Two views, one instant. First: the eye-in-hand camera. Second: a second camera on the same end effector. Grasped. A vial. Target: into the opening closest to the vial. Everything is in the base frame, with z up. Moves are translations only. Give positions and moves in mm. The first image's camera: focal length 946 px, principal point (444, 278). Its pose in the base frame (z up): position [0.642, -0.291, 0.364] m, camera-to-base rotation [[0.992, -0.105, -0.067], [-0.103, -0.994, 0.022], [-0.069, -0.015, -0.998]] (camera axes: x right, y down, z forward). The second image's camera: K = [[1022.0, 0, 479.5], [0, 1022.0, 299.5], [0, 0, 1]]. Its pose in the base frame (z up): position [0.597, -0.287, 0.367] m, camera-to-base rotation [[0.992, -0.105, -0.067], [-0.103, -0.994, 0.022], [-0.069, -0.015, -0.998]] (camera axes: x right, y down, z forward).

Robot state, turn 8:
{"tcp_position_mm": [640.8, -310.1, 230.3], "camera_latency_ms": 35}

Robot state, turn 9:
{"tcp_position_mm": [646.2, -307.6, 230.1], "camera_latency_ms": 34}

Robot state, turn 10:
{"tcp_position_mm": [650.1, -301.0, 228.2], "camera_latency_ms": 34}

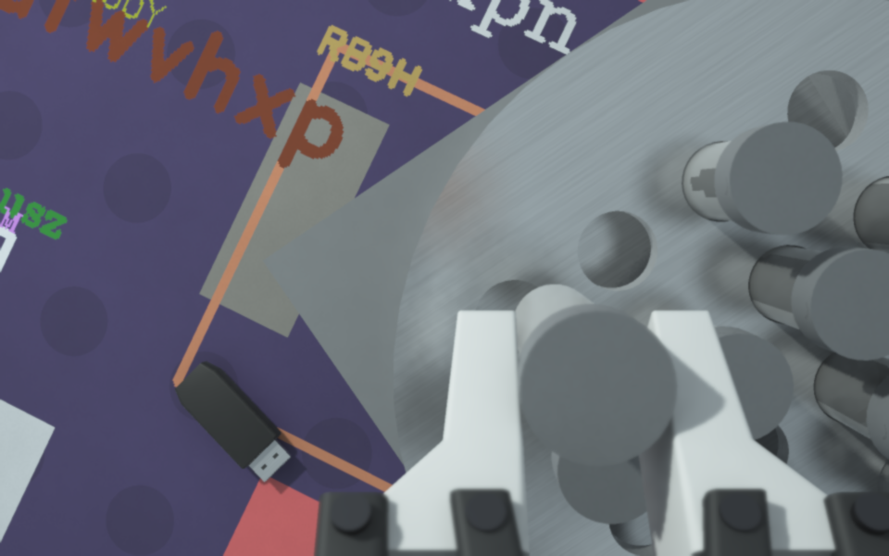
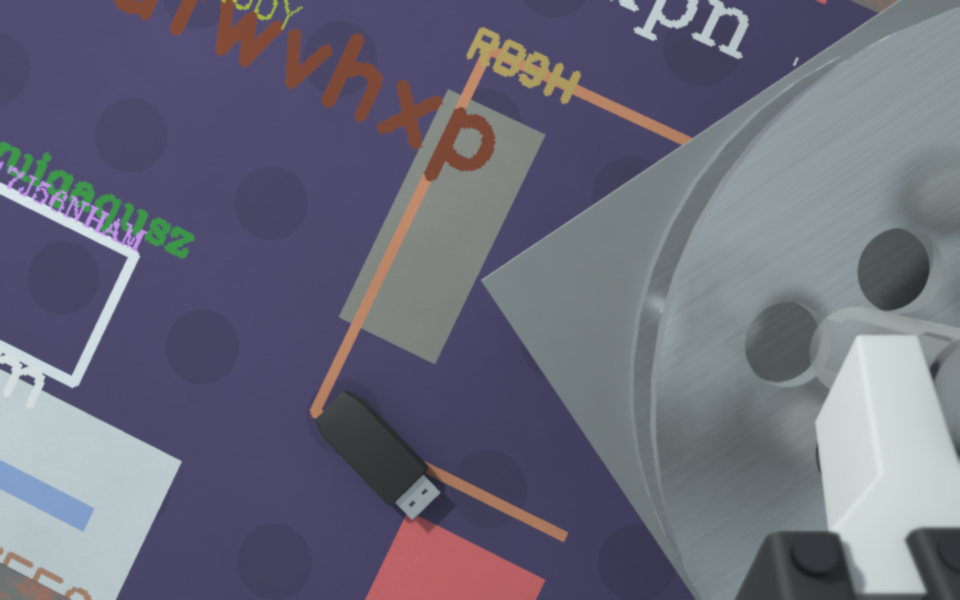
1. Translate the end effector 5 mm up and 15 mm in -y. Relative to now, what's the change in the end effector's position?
[0.0, -15.0, 5.0]
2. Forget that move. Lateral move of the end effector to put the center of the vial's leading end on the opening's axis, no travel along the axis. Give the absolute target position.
[643.8, -301.6, 228.5]
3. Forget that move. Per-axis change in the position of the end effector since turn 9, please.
[3.9, 6.6, -1.9]
